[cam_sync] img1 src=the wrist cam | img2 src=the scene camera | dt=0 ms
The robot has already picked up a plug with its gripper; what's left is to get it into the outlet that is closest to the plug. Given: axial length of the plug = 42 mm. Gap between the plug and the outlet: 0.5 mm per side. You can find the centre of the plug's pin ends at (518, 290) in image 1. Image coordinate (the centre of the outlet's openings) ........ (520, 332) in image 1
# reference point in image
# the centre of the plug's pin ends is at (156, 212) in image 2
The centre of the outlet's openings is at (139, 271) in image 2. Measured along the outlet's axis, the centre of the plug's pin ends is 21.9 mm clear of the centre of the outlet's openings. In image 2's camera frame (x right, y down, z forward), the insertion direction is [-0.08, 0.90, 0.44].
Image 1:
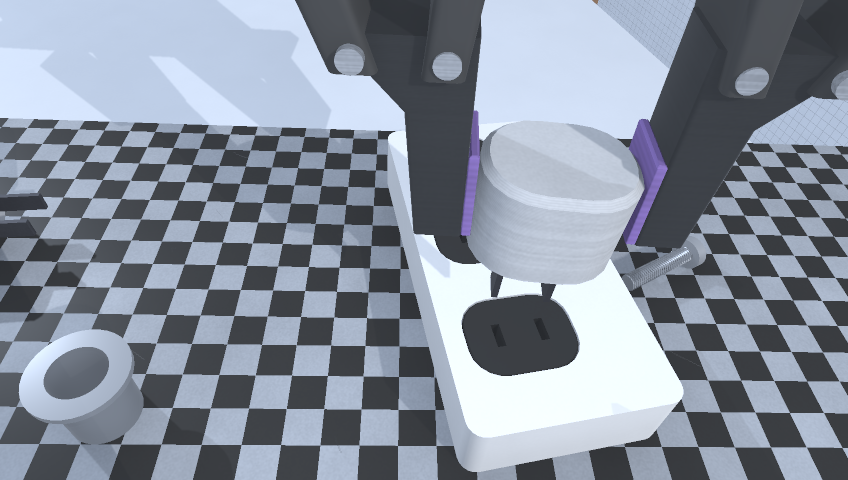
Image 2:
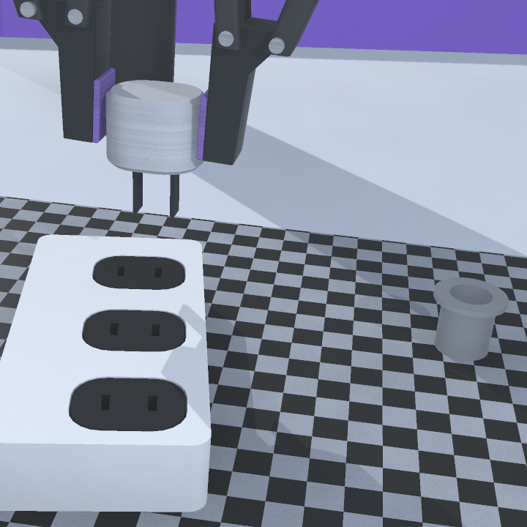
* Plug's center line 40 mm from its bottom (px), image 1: (561, 164)
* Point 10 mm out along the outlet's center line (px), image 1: (526, 310)
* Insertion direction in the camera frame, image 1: [-0.05, 0.68, 0.74]
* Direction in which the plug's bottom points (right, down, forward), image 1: [-0.08, 0.67, 0.74]
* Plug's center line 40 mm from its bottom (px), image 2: (156, 95)
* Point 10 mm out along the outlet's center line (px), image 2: (140, 245)
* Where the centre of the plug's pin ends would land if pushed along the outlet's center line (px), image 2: (154, 270)
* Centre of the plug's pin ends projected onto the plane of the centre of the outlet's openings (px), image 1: (504, 339)

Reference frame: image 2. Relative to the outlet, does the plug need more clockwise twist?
No.

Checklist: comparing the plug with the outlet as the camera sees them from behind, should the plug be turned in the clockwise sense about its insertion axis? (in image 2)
No

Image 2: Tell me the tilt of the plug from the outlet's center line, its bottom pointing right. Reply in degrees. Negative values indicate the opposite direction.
1

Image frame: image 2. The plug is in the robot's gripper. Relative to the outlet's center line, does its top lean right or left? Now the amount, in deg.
Left, 1°

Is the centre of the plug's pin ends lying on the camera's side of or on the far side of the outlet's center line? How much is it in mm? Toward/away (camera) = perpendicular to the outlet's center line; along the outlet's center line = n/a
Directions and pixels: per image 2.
Far side, 1.5 mm

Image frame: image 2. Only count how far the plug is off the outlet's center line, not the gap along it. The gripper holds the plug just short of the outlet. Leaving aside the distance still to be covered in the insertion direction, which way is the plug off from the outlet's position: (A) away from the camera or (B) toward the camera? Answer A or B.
A
